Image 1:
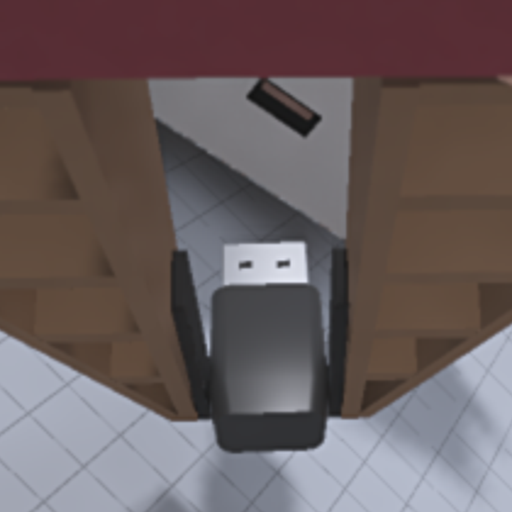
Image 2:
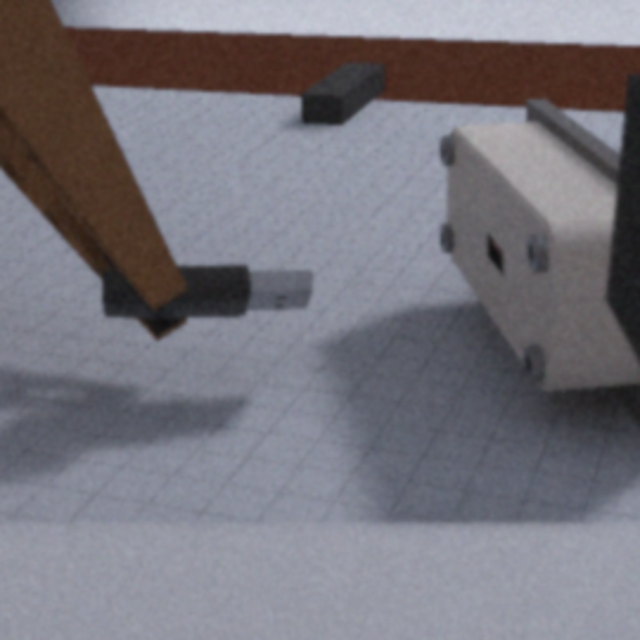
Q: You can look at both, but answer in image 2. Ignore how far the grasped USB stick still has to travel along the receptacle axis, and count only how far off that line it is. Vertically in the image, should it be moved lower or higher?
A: Higher
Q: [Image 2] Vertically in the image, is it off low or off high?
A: Low
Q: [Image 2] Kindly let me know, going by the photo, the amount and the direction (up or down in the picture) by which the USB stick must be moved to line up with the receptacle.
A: Up, 4.5 mm
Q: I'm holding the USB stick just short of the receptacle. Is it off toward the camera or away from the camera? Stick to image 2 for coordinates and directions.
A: It's off away from the camera.
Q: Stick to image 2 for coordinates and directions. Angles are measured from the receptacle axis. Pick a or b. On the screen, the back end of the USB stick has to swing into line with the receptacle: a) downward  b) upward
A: a
